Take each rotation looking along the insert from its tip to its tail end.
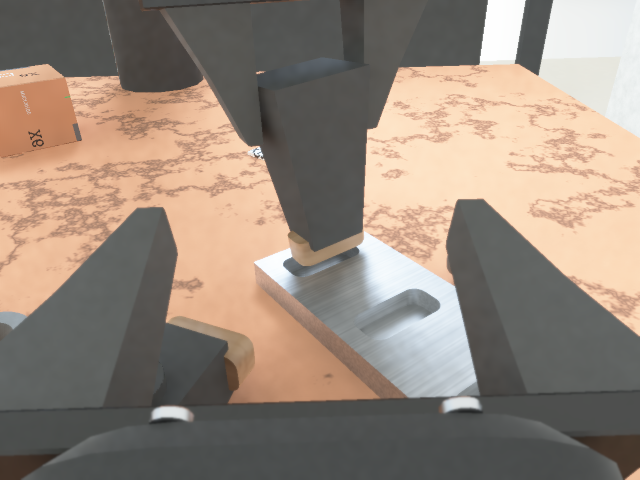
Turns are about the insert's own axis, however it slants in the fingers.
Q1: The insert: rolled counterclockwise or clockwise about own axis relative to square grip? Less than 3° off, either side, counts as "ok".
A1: clockwise
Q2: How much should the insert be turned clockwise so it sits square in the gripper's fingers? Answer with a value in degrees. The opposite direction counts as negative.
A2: -10
